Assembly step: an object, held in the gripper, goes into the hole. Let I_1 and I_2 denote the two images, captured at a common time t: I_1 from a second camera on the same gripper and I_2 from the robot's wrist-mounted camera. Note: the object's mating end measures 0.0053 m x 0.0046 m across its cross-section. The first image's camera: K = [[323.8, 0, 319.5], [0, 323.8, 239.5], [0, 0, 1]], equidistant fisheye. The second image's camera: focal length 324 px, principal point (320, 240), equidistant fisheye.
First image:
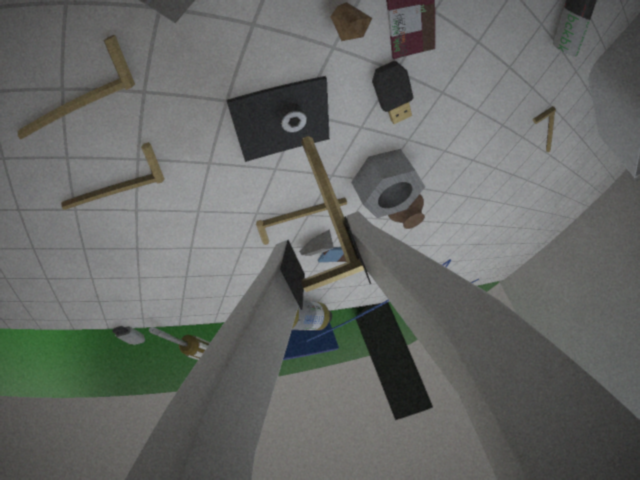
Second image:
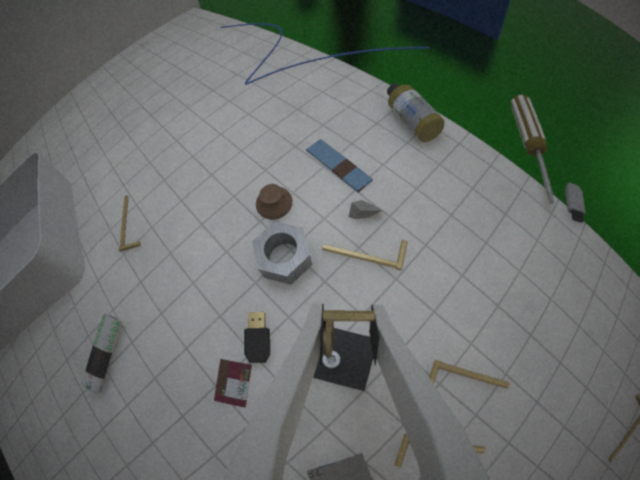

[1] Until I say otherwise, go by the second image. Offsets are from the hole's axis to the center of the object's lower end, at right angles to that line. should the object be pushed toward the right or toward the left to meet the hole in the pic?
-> toward the right
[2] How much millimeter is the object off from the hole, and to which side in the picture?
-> 1.4 mm to the left
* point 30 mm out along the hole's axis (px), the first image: (313, 164)
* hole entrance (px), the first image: (294, 122)
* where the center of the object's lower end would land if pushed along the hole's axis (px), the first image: (299, 124)
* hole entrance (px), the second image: (331, 359)
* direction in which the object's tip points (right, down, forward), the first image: [-0.32, -0.90, 0.31]
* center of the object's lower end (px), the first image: (306, 139)
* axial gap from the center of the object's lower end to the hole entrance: 12.1 mm
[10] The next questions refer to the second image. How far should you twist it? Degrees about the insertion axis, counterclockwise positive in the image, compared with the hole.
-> -14.4
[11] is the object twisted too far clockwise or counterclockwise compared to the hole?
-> counterclockwise
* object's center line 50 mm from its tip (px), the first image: (346, 242)
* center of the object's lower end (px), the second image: (328, 354)
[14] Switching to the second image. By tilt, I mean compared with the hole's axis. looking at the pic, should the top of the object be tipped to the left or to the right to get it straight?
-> left
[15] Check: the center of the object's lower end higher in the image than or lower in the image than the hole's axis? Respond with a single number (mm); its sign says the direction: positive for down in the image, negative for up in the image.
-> -2.3
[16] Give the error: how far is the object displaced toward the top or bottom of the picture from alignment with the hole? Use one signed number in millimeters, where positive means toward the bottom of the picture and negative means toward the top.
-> -2.3 mm
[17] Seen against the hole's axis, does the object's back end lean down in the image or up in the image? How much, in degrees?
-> up, 12.9 degrees
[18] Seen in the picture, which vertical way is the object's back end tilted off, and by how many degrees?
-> Up, 12.9°
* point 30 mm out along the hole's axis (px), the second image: (329, 355)
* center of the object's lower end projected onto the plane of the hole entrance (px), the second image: (329, 355)
